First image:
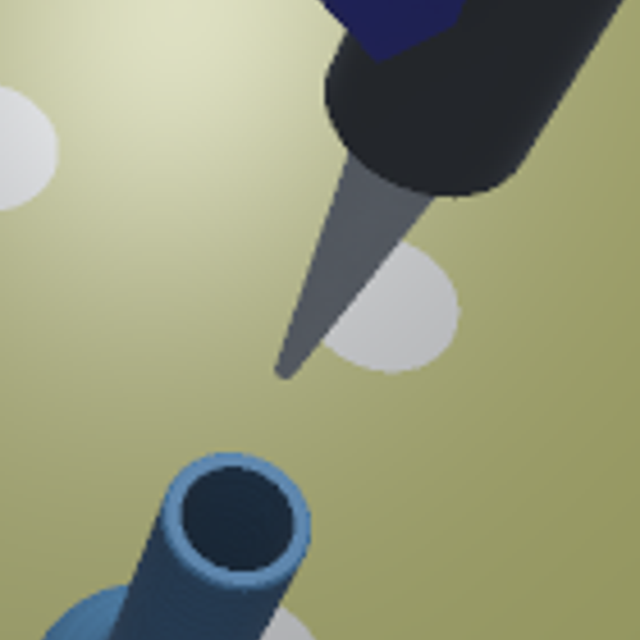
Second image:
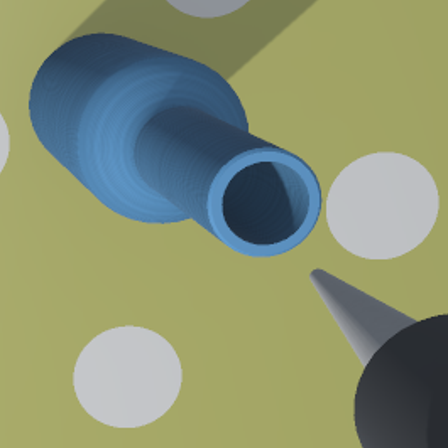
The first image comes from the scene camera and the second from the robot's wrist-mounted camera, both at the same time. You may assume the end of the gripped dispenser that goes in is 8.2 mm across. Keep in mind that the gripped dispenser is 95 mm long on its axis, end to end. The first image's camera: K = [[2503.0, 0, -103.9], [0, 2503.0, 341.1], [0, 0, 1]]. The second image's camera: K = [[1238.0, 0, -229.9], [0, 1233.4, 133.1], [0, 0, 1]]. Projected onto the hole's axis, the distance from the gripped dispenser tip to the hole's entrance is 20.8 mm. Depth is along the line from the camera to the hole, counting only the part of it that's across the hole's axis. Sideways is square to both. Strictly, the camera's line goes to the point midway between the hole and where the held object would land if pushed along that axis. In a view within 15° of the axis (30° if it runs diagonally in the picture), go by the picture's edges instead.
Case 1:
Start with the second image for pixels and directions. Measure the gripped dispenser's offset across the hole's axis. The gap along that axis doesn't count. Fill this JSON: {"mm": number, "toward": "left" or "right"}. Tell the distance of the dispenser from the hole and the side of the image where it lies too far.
{"mm": 2, "toward": "left"}
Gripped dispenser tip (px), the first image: x=284, y=371
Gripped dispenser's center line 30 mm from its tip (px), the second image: x=432, y=383
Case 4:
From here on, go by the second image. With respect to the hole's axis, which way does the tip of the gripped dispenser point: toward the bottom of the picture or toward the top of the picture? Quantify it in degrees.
0 degrees
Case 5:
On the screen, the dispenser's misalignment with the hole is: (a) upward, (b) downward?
(b) downward
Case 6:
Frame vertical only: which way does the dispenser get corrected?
Toward the top
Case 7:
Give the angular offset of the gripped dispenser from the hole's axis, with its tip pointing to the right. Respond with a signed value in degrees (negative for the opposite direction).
5
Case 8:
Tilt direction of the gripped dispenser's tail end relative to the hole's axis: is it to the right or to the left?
Left
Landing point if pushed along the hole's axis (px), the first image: x=235, y=482
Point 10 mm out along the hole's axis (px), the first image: x=260, y=469
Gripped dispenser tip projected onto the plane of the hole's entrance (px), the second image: x=248, y=228
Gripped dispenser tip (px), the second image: x=318, y=276
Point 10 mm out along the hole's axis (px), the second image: x=297, y=222
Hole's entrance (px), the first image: x=237, y=518
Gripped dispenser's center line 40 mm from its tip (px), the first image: x=451, y=66
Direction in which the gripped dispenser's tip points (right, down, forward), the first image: [-0.15, 0.52, 0.84]
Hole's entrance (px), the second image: x=265, y=203
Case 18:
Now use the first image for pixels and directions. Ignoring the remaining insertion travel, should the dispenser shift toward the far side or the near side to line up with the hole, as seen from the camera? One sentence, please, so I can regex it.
It should shift toward the near side.
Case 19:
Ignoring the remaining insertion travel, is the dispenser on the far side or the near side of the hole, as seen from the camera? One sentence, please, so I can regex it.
It is on the far side.
